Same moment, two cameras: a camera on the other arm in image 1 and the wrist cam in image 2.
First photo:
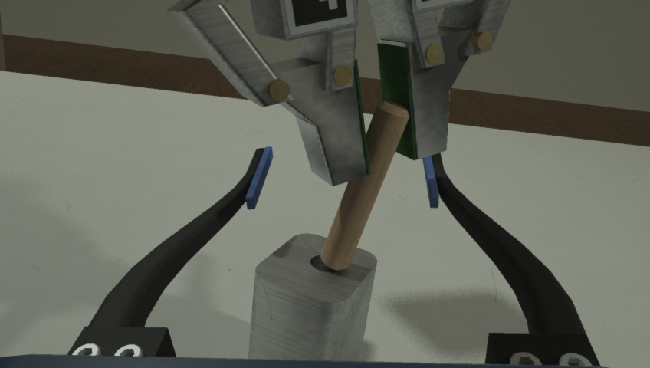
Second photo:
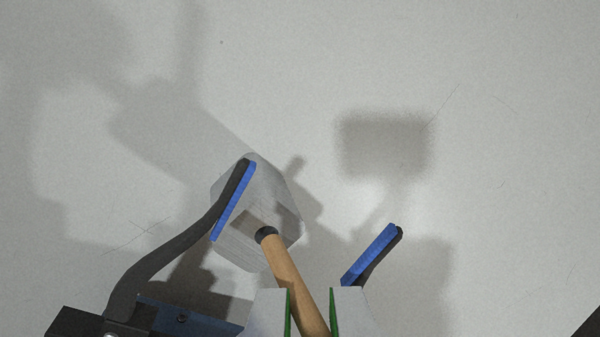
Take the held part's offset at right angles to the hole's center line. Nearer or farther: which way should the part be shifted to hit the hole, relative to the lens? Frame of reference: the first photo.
Farther
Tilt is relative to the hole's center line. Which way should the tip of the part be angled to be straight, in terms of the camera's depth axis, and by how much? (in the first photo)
Toward the camera, 2°
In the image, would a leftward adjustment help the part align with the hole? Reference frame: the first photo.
Yes
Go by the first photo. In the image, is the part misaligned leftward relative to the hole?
No
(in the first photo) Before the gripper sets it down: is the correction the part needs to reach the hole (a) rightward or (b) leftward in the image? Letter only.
b
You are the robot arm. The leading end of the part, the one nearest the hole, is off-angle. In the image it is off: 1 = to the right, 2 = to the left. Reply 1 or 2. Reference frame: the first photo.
2
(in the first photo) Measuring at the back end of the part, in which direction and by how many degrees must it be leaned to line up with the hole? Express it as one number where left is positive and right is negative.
+11°
